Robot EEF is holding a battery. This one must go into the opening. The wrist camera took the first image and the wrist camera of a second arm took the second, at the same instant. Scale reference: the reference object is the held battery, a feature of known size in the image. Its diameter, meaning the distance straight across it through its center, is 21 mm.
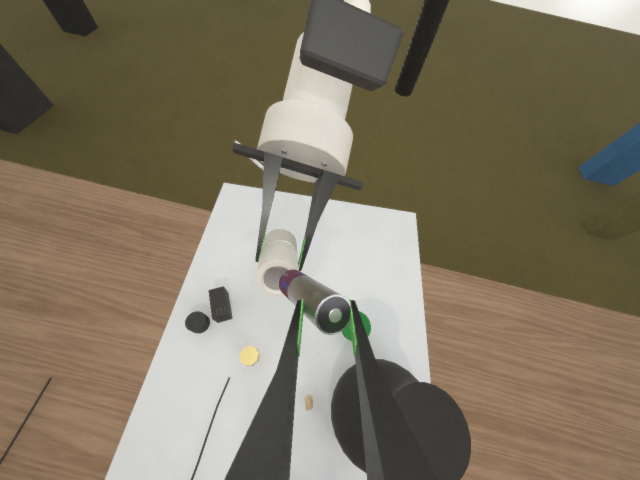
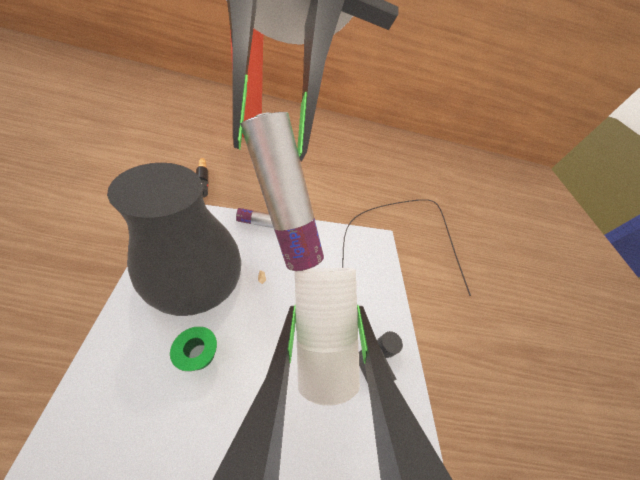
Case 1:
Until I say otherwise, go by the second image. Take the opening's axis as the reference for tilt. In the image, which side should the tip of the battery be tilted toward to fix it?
Left

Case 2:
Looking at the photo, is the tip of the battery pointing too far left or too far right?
It's pointing too far right.
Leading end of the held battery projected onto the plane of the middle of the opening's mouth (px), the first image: (292, 278)
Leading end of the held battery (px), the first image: (292, 282)
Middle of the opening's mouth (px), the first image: (277, 280)

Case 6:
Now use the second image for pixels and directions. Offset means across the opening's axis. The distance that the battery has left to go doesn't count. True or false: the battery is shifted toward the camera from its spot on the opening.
True

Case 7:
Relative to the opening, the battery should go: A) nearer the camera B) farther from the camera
B
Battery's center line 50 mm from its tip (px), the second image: (277, 166)
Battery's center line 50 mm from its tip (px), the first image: (318, 302)
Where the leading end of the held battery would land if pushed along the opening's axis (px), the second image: (305, 271)
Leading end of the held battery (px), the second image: (305, 261)

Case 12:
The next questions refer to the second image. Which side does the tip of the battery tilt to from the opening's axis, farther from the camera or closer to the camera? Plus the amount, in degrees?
Farther, 24.3 deg

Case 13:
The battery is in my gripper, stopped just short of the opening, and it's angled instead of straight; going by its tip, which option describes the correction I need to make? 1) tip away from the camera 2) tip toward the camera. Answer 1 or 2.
2

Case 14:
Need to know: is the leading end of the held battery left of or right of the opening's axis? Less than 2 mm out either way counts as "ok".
Left
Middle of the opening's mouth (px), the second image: (325, 270)
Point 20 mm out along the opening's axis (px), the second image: (323, 233)
